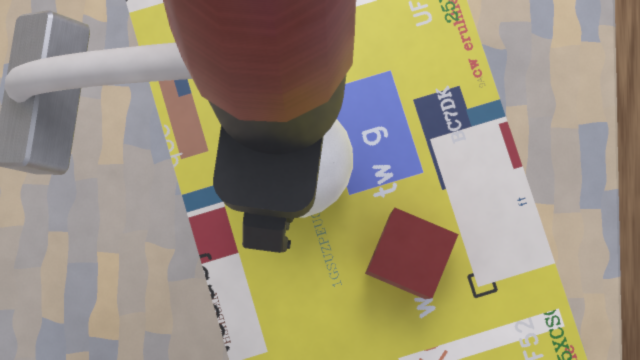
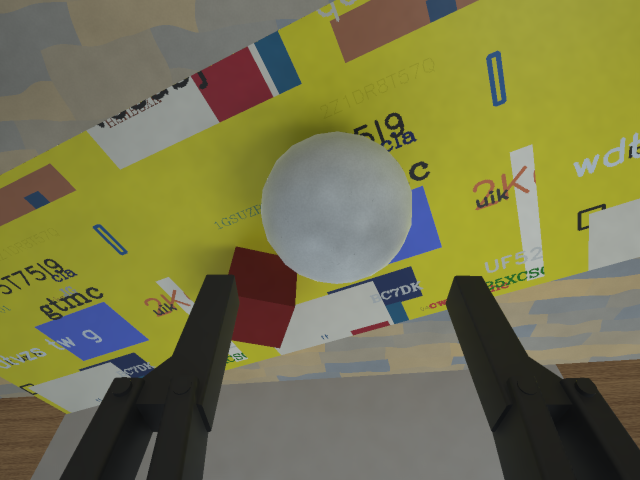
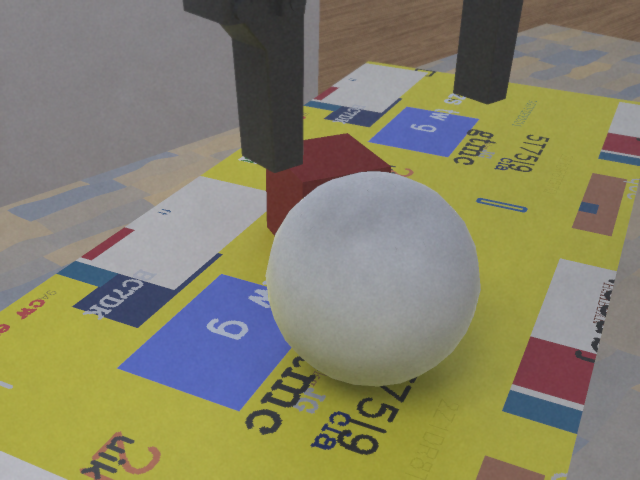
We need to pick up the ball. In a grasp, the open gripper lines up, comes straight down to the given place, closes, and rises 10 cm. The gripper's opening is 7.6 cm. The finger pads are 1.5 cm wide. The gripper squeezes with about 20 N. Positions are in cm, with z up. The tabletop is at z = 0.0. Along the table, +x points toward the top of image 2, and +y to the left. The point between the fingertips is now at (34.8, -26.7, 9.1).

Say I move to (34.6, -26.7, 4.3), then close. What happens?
It's held firmly, and lifts cleanly.

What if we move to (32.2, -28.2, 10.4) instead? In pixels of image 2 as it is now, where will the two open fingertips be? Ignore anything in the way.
(282, 364) and (485, 364)

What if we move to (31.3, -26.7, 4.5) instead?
(262, 272) and (409, 272)
